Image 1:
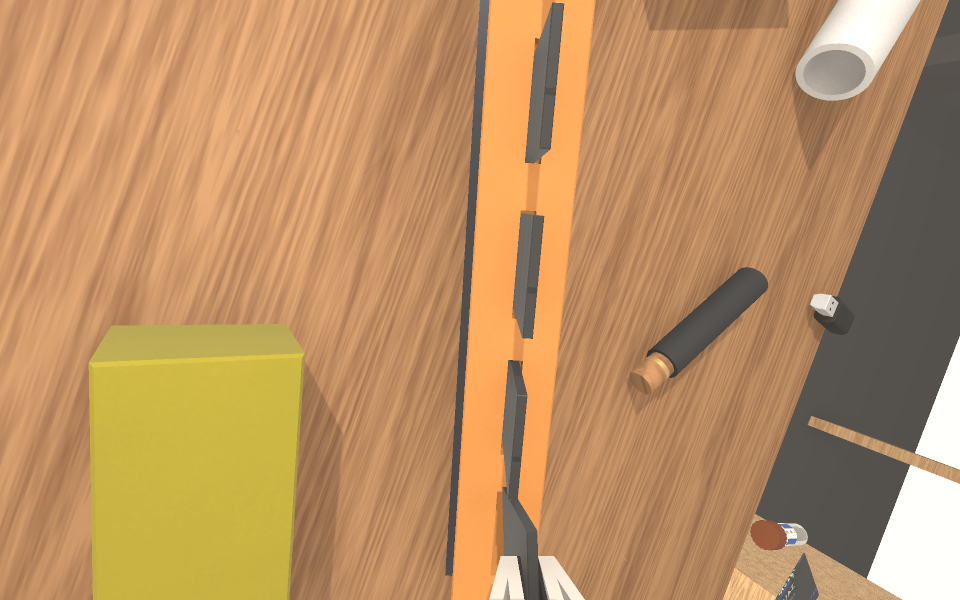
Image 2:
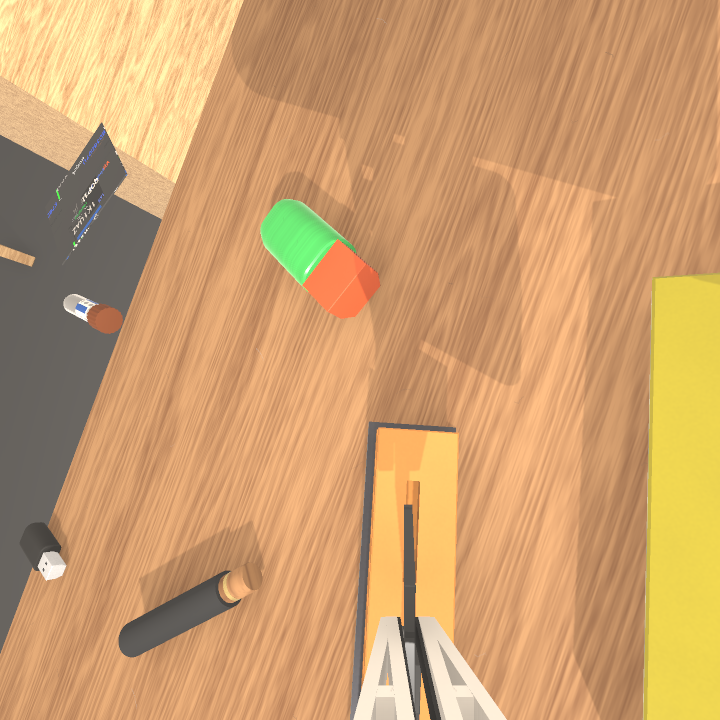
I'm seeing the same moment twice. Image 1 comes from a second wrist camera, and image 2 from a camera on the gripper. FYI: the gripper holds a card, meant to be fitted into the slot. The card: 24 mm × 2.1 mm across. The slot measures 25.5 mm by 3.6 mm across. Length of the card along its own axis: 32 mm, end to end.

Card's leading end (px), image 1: (507, 536)
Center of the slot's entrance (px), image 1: (500, 534)
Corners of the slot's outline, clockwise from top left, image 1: (497, 491), (511, 492), (503, 576), (490, 575)
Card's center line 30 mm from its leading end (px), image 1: (531, 595)
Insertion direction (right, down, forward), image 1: [0.00, -0.20, 0.98]
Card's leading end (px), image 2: (408, 548)
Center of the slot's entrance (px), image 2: (411, 530)
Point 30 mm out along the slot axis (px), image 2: (428, 555)
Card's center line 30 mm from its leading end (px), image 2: (409, 637)
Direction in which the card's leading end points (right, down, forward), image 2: [0.09, -0.15, 0.98]
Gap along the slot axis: 5.0 mm
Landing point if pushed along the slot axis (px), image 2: (406, 545)
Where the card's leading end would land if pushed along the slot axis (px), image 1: (506, 522)
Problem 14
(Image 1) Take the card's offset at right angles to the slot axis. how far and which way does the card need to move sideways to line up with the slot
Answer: 1.7 mm left
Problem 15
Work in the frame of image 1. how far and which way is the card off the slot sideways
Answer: 1.7 mm right
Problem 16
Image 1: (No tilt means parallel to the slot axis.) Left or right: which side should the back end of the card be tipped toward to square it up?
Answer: Left
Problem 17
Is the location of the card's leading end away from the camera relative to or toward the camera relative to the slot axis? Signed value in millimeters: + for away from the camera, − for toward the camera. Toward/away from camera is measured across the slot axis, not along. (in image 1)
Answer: -3.5
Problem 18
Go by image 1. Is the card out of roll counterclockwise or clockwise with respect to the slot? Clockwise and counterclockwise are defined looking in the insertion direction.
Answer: Counterclockwise
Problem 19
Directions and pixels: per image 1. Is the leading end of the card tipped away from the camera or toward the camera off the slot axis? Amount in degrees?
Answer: Away, 19 degrees
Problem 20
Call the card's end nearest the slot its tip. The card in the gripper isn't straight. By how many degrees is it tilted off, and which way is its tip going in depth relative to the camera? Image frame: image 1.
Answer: 19°, tip away from the camera
